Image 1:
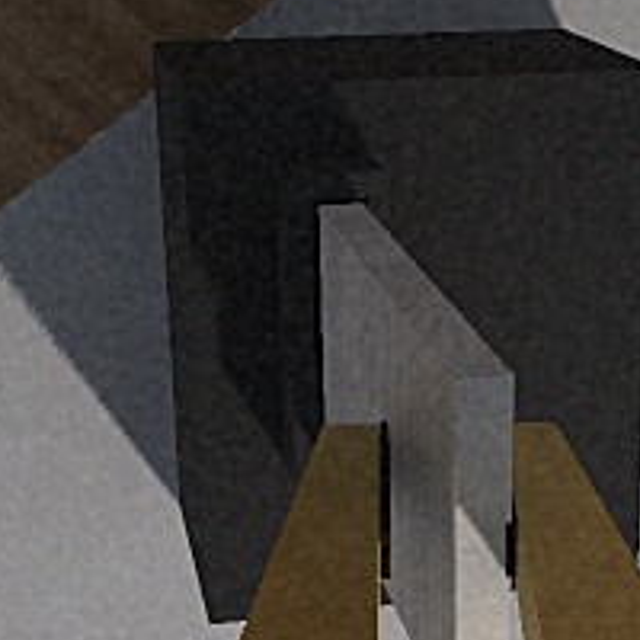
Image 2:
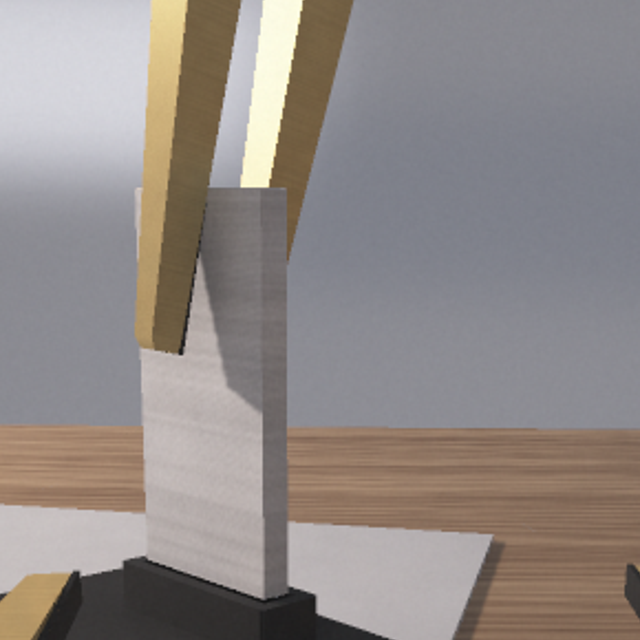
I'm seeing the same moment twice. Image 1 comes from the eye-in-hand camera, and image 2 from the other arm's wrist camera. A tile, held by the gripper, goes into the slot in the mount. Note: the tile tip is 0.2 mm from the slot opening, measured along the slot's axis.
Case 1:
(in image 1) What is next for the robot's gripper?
It's lined up and straight, so slide it straight in.

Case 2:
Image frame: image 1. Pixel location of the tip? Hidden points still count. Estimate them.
(343, 337)

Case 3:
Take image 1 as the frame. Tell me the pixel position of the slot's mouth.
(341, 335)

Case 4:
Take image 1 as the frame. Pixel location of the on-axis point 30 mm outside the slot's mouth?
(393, 418)

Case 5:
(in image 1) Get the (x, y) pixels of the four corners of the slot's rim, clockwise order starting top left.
(315, 202), (362, 199), (366, 461), (322, 465)

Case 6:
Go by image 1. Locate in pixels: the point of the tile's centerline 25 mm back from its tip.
(385, 404)

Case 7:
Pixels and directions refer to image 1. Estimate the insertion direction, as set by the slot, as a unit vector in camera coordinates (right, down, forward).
[-0.24, -0.34, 0.91]

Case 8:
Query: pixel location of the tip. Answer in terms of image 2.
(214, 576)

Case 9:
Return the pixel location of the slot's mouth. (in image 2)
(215, 577)

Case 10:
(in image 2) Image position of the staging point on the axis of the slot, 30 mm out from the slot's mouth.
(212, 408)

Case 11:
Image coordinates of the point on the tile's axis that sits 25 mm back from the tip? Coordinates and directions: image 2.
(211, 436)

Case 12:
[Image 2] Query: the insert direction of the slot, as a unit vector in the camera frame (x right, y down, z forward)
[-0.01, 0.96, 0.27]

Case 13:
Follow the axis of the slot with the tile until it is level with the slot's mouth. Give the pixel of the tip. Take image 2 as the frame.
(214, 577)

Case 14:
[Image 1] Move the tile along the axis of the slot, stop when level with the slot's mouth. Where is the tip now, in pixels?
(343, 336)

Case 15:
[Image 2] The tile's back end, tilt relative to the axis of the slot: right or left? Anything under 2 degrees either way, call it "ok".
ok
